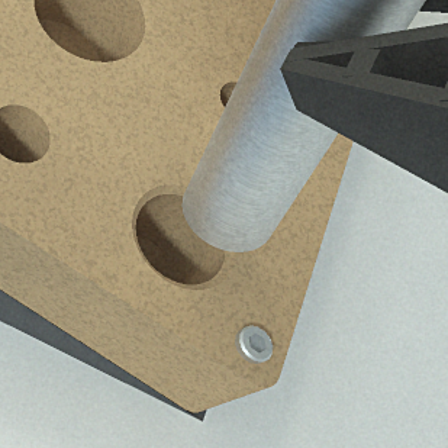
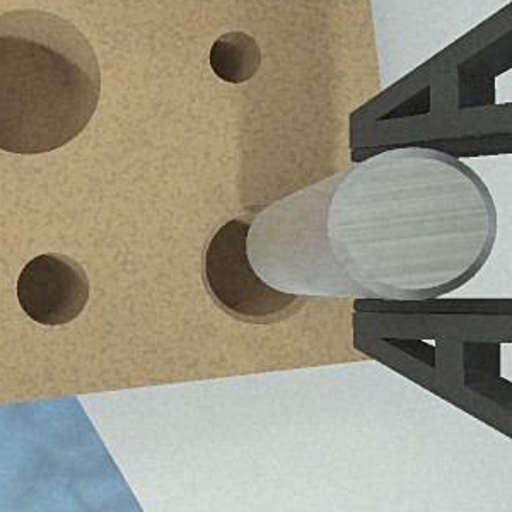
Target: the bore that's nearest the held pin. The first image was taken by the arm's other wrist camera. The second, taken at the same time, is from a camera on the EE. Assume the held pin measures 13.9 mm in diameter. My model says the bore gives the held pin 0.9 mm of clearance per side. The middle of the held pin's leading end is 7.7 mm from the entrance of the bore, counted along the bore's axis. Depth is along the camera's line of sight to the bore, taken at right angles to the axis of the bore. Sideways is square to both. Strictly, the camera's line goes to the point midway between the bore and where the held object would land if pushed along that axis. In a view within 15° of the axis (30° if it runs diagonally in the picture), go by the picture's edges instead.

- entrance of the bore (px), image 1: (184,235)
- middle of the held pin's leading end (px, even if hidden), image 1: (225,215)
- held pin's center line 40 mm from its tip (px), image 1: (317,51)
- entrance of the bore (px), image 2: (260,264)
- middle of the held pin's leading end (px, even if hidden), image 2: (296,245)
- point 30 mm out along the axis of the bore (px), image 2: (362,262)
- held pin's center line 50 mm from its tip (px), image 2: (389,228)
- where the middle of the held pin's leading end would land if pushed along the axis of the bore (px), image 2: (274,247)
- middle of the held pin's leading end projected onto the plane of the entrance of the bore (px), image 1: (201,232)

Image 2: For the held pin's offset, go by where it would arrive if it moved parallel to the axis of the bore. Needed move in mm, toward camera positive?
2.2 mm

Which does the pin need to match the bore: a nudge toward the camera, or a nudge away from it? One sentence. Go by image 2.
It needs a nudge toward the camera.

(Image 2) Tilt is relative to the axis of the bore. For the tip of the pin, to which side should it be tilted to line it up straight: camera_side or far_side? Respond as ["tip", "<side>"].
["tip", "camera_side"]

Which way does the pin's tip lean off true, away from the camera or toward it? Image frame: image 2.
Away

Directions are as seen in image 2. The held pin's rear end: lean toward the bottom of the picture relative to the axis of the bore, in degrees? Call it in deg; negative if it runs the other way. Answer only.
-1

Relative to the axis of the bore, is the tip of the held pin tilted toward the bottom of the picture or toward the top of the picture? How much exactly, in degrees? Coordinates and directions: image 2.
down, 1°

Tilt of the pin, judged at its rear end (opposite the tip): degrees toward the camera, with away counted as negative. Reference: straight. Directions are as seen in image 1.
5°

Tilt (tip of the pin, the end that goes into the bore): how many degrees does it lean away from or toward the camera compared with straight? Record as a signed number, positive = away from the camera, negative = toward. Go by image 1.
5°
